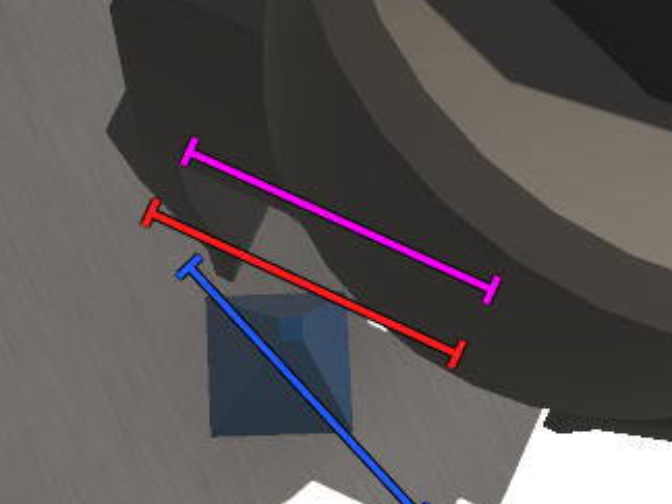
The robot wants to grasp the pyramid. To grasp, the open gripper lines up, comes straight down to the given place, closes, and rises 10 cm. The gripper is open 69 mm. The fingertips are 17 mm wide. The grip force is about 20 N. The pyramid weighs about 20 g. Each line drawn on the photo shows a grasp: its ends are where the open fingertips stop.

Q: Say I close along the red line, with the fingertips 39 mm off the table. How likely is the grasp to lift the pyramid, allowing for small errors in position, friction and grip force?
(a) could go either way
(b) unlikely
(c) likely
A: b
